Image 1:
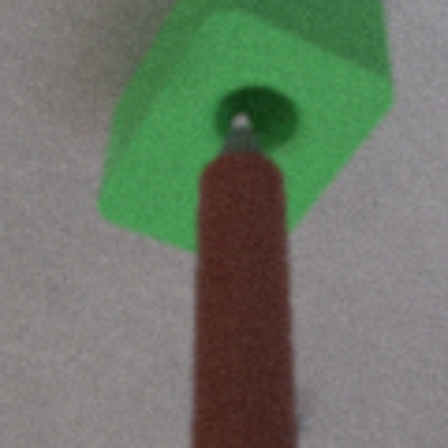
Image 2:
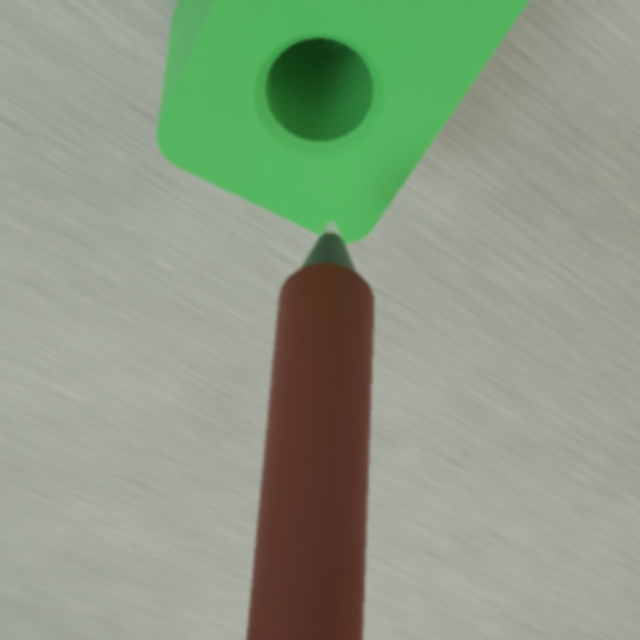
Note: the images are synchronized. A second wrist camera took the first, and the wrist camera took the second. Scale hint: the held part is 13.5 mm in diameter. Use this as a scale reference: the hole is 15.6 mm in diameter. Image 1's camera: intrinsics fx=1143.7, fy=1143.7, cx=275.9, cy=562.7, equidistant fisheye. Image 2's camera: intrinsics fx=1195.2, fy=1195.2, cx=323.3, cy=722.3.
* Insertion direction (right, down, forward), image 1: [0.01, -0.86, 0.51]
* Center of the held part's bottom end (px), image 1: x=241, y=119
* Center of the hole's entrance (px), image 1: x=255, y=125
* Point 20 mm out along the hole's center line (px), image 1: x=253, y=198
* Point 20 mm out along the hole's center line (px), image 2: x=317, y=186
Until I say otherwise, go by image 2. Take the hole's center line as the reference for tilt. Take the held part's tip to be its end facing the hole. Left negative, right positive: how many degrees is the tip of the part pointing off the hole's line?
2°
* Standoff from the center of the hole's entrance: 13.0 mm
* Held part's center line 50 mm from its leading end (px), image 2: x=314, y=484
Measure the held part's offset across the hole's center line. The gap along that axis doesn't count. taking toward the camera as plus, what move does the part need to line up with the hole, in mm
+11.3 mm
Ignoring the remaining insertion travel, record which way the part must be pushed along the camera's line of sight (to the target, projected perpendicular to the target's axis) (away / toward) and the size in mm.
Toward, 11.3 mm
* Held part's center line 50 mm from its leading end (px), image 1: x=243, y=345
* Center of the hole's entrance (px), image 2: x=319, y=98
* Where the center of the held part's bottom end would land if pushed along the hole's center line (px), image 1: x=243, y=74
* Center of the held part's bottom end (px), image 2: x=331, y=225
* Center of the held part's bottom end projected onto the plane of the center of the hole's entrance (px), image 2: x=332, y=169
